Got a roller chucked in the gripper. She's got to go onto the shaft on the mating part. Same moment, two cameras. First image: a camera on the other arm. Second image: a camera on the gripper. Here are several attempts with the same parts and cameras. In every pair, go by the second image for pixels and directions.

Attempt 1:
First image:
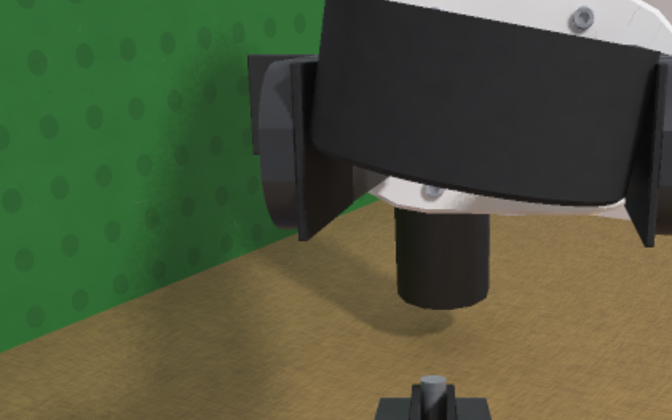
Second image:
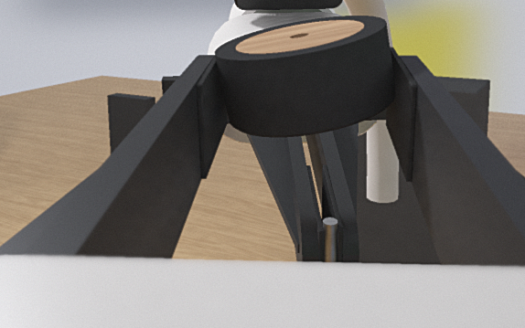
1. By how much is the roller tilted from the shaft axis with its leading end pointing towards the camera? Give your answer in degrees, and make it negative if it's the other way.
0
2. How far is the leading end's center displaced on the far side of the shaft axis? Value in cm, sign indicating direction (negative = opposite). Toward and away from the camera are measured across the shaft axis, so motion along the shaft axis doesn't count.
+0.36
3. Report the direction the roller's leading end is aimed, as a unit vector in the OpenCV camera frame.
[0.18, 0.95, 0.25]
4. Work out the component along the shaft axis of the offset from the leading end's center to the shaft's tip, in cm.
3.12

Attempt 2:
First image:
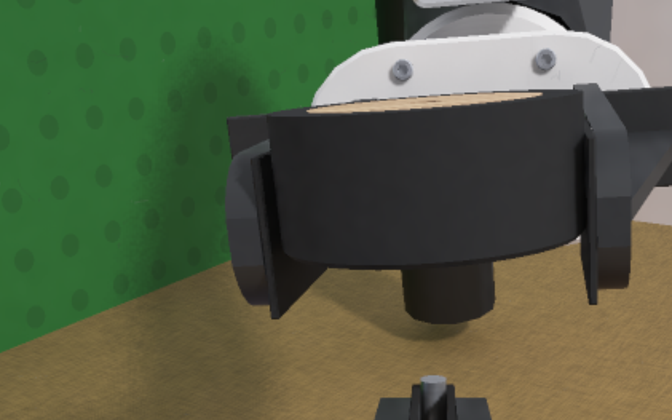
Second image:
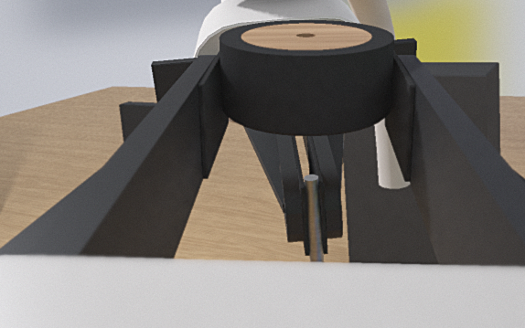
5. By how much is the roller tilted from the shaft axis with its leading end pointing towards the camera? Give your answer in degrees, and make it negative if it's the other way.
0
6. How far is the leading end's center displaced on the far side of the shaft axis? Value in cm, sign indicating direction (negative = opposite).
-0.11
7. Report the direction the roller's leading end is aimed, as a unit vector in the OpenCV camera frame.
[0.01, 0.96, 0.28]
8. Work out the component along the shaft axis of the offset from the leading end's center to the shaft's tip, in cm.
2.07

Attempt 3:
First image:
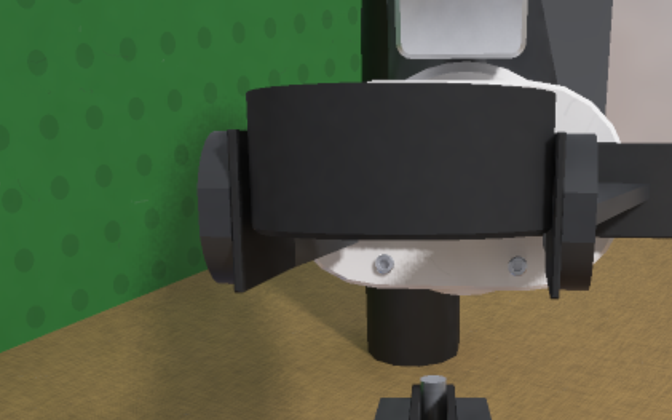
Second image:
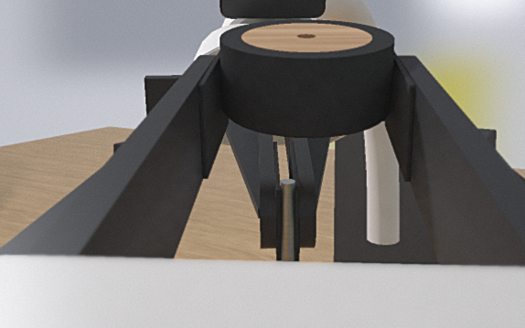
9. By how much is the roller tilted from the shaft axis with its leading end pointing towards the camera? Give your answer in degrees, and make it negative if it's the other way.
-6
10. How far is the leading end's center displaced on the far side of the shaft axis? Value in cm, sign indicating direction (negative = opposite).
-0.32
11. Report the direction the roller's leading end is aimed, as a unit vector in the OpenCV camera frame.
[0.01, 0.96, 0.29]
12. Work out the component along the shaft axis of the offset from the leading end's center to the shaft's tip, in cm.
2.15

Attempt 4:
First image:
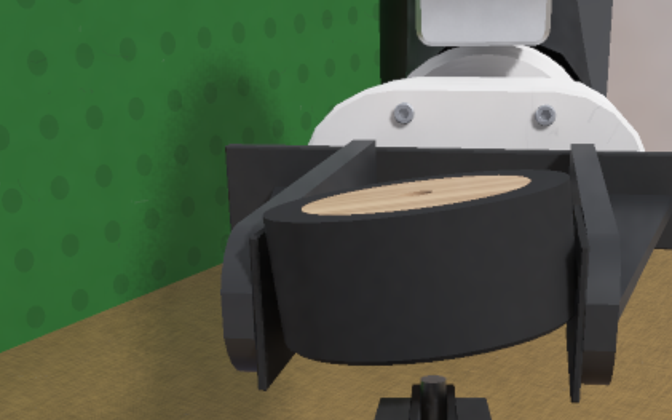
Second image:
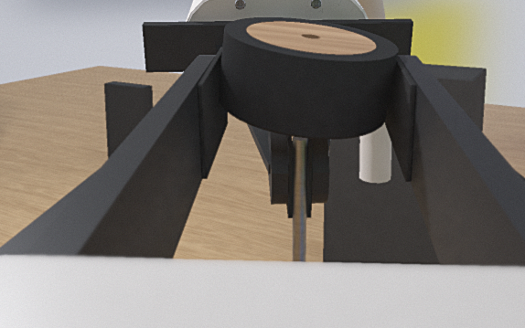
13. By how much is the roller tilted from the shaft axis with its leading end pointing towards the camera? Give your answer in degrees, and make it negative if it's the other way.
0
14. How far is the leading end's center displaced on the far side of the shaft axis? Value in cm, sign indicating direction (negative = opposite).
+0.01
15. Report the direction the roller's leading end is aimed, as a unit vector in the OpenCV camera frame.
[-0.11, 0.95, 0.29]
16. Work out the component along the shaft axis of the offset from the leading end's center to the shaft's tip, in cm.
0.85

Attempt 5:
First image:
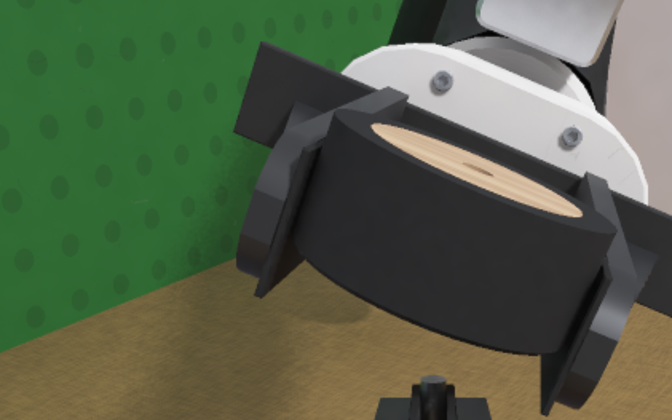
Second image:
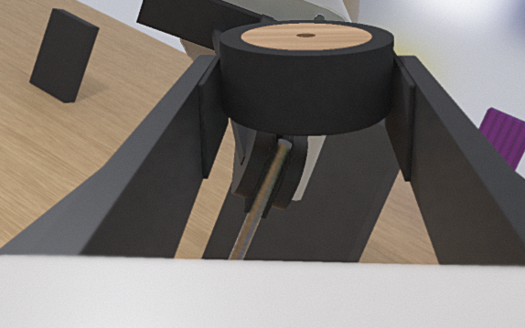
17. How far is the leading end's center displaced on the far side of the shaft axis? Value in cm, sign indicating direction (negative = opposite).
-0.35
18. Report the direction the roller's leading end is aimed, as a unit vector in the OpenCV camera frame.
[0.01, 0.96, 0.28]
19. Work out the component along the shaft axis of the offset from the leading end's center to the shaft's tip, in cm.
1.28

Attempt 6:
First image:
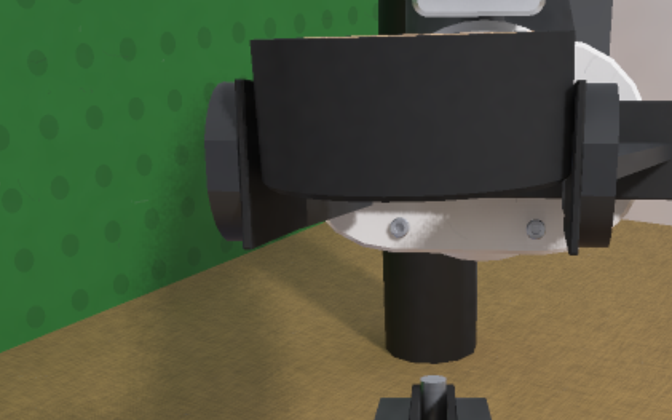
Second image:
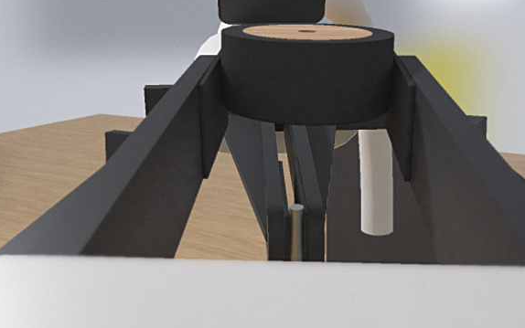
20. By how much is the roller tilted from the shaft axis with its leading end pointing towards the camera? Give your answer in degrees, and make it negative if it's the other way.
+1
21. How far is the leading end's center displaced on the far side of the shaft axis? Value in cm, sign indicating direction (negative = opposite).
-0.11
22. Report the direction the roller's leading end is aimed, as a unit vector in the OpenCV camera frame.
[-0.02, 0.98, 0.20]
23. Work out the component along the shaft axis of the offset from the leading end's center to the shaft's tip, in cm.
2.92
